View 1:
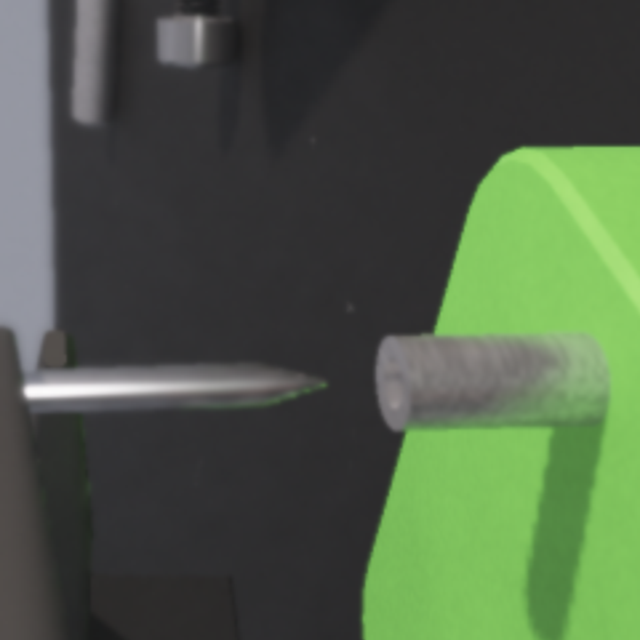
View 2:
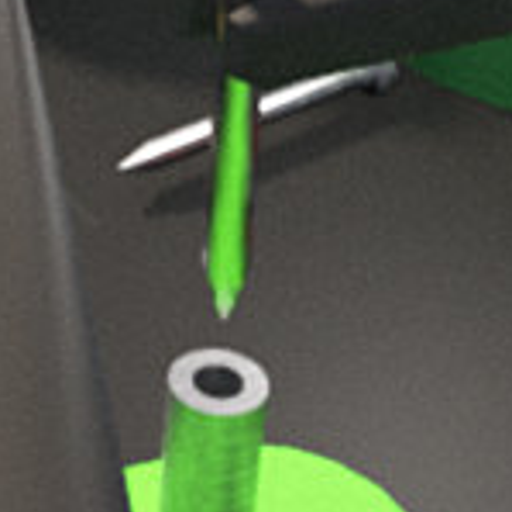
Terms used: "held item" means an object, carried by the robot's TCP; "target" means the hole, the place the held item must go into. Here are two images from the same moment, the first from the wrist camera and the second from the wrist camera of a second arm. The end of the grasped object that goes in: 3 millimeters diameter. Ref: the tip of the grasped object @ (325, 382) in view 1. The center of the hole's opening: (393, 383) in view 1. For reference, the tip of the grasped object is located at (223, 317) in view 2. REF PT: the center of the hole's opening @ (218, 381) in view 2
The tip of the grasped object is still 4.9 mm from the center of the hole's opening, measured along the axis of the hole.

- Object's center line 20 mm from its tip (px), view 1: (37, 391)
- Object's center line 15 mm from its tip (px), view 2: (234, 134)
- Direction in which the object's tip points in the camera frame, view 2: [0.02, 0.85, 0.52]

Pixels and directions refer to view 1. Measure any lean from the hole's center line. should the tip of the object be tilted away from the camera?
yes

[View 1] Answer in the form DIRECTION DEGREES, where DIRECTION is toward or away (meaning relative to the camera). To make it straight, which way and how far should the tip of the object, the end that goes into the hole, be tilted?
away 6.6
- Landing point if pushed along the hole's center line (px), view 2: (217, 377)
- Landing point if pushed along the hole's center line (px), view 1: (394, 380)

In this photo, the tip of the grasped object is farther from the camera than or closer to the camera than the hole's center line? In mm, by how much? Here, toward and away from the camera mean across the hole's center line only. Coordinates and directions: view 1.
Closer, 0.4 mm
